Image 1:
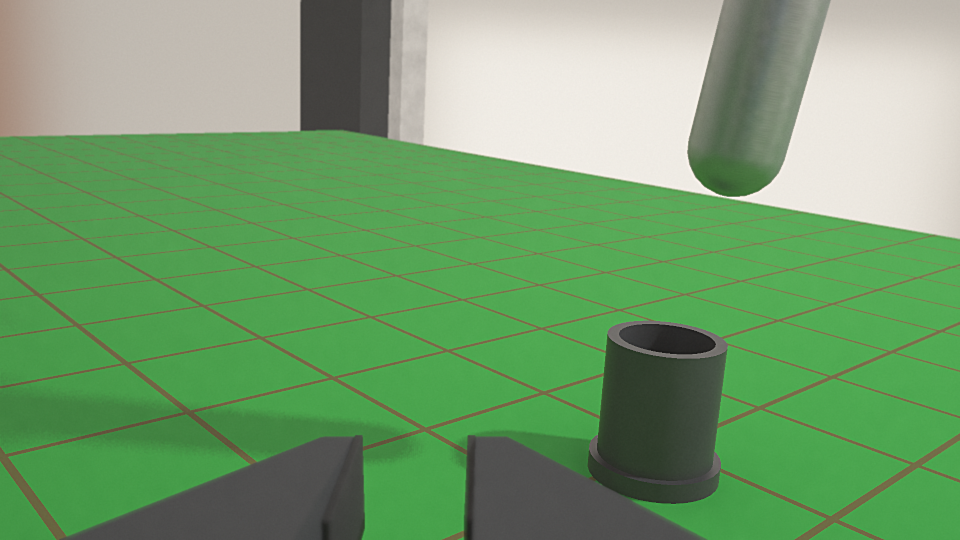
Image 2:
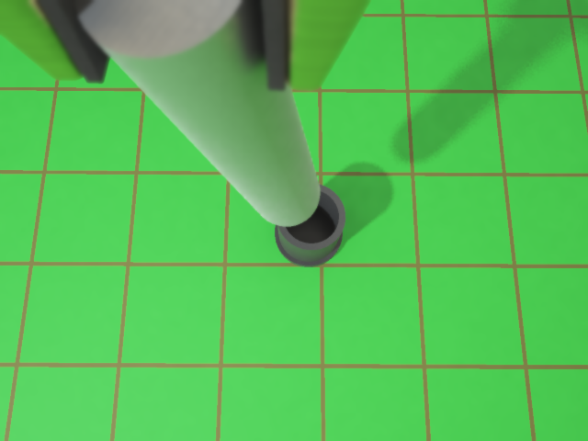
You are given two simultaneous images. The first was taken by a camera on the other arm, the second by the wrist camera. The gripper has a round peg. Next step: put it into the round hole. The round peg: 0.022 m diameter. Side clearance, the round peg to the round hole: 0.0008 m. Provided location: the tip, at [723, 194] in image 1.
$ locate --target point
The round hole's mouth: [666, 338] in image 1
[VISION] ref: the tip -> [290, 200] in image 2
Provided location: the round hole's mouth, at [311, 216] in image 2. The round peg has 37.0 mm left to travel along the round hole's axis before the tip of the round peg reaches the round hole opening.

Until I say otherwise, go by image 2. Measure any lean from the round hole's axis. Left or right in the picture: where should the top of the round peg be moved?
Right

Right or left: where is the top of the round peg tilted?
left

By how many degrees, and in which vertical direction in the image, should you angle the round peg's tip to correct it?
2° down

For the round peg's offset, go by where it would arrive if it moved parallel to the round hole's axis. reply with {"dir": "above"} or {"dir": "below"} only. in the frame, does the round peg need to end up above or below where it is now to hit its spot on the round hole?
{"dir": "above"}

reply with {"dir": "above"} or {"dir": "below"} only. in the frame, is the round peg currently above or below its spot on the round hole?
{"dir": "below"}

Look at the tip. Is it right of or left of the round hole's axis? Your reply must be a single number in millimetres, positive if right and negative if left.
-8.5

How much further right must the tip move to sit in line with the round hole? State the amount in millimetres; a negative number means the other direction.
+8.5

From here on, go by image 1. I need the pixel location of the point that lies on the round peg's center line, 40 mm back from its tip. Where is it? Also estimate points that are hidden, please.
[771, 19]

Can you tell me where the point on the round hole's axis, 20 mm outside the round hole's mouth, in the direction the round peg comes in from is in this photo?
[675, 260]

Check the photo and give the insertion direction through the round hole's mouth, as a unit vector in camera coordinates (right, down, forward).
[-0.05, 0.97, 0.24]

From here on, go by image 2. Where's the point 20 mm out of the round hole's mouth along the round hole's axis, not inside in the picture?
[313, 202]

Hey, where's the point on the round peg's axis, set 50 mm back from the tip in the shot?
[261, 149]

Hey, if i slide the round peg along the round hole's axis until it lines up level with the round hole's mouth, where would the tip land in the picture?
[291, 225]

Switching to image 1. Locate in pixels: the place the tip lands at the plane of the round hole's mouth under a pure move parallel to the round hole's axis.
[705, 344]

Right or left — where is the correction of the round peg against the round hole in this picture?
Left
